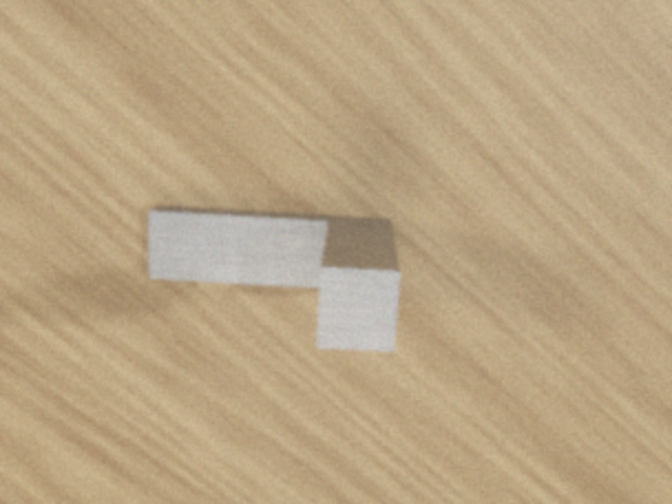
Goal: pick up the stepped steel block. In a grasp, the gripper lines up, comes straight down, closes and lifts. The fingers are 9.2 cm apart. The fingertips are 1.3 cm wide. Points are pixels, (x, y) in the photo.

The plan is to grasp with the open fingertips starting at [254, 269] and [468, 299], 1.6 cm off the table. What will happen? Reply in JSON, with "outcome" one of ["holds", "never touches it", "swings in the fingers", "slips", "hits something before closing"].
{"outcome": "holds"}
